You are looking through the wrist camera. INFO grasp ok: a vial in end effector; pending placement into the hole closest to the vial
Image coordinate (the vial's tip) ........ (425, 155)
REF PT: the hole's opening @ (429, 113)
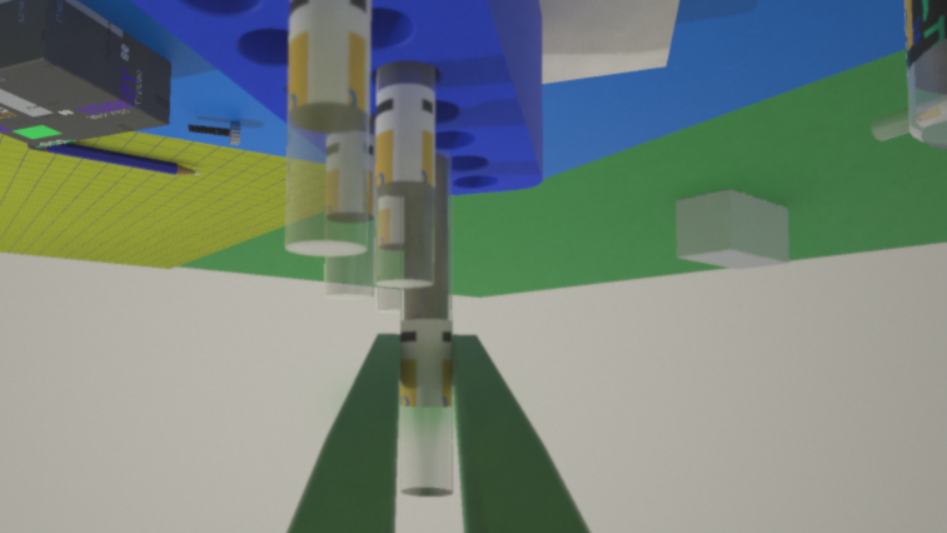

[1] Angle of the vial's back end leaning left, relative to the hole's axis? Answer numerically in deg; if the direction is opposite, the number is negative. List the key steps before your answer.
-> Tip at (425, 155)
50 mm back along its center line: (426, 368)
If it were straight, that would be at (424, 368)
The difference has a component of 1.9 px right
At about 4.36 px/mm, that's 1.9 / 4.36 = 0.4 mm
Its back end leans asin(0.4 / 50) = 0° that way
Final answer: 0

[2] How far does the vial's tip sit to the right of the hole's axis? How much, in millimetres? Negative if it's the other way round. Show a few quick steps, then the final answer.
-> Tip at (425, 155), hole at (429, 113)
Gap along the axis ≈ 10.0 mm
Pushed straight in, it lands at (426, 114)
Its miss has a component of 3.4 px left
Scale that way ≈ 4.27 px/mm
Offset = 3.4 / 4.27 = 0.8 mm
Final answer: -0.8

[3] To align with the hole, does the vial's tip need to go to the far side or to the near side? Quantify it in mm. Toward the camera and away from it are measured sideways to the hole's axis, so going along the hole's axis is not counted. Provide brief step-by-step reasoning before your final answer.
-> Tip at (425, 155), hole at (429, 113)
Gap along the axis ≈ 10.0 mm
Pushed straight in, it lands at (426, 114)
Its miss has a component of 0.6 px to the far side
Scale that way ≈ 1.67 px/mm
Offset = 0.6 / 1.67 = 0.4 mm
Final answer: Near side, 0.4 mm

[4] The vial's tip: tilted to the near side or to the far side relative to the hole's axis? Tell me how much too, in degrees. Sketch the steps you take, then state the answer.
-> If it were straight, the vial would be seen about 71° from end-on
It's seen about 71° from end-on
Its back end leans 71 - 71 = 0°
Final answer: 0 degrees

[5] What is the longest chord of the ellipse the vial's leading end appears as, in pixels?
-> 46 px

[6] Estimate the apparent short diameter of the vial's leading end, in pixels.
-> 15 px

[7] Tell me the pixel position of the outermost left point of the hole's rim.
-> (399, 114)

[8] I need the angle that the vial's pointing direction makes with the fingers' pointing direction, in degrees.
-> 60 degrees

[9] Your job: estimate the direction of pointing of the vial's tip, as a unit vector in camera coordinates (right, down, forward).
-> [0.00, -1.00, 0.06]

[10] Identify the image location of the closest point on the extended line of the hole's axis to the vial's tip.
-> (429, 155)
